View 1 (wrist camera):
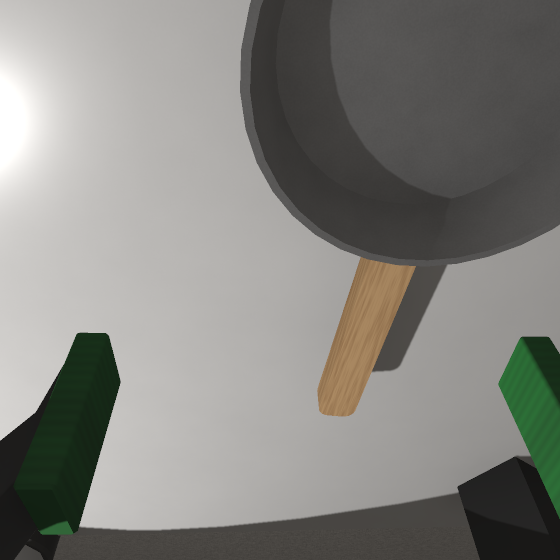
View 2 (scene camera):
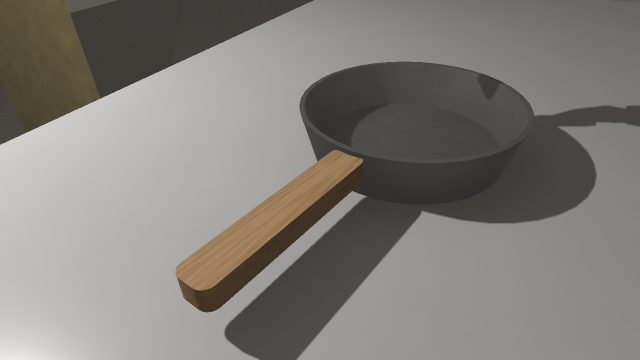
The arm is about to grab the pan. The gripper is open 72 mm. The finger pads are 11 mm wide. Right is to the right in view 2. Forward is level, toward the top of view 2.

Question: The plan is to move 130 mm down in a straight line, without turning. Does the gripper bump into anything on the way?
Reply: No.
